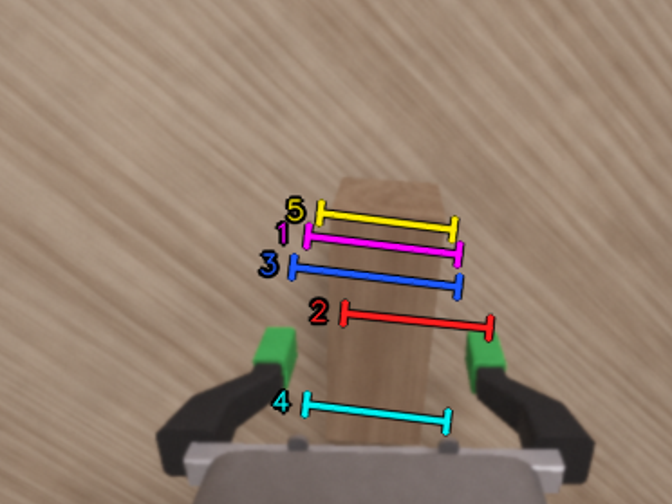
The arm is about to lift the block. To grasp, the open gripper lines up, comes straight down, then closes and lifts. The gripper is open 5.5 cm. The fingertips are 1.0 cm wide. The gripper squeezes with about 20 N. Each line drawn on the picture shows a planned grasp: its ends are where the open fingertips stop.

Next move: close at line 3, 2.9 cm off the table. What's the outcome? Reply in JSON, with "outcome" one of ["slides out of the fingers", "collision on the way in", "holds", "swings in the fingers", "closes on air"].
{"outcome": "holds"}
